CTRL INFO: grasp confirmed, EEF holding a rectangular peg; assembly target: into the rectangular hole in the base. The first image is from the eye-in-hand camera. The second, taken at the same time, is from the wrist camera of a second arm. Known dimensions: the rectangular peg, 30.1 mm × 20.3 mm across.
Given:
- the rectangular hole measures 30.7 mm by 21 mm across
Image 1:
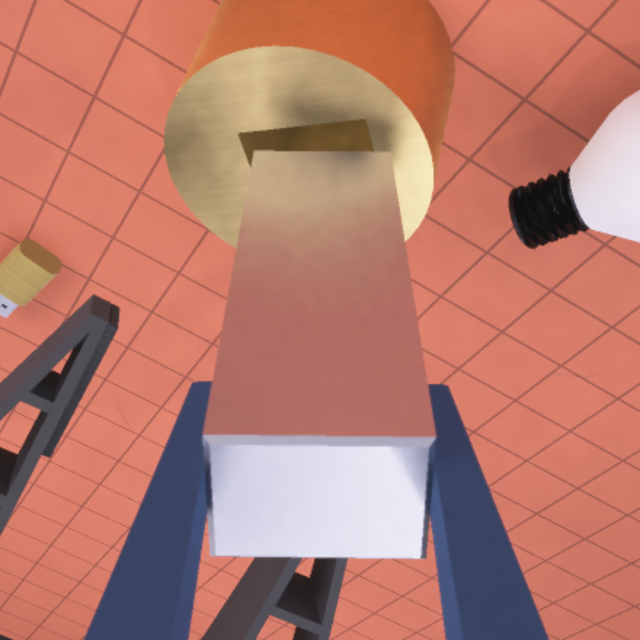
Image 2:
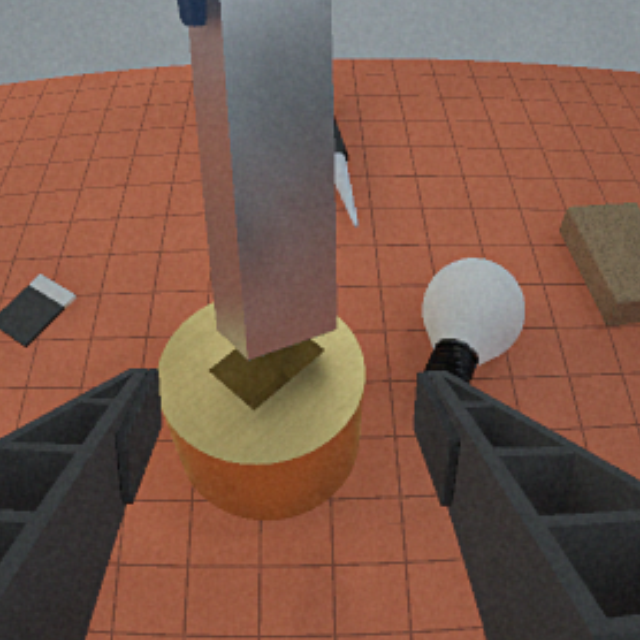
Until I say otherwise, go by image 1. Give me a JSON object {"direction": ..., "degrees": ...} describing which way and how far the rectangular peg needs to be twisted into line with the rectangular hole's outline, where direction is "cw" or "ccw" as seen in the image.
{"direction": "ccw", "degrees": 13}
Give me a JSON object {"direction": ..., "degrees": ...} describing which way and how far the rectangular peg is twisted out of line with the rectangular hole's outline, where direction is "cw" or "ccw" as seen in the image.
{"direction": "cw", "degrees": 13}
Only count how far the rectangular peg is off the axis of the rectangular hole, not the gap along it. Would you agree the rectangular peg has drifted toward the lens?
Yes
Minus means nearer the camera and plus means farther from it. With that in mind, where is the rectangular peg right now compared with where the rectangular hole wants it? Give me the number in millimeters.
-1.6 mm
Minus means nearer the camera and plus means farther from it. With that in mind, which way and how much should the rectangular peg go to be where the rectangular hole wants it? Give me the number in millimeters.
+1.6 mm
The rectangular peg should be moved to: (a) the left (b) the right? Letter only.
a
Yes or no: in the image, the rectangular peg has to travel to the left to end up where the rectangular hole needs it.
Yes
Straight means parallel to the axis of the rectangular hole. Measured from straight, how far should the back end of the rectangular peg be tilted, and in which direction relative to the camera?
21°, away from the camera
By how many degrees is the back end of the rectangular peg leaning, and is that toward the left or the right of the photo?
5°, toward the right.
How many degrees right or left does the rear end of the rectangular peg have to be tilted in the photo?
5° left.
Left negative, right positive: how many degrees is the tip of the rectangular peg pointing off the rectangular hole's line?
-5°
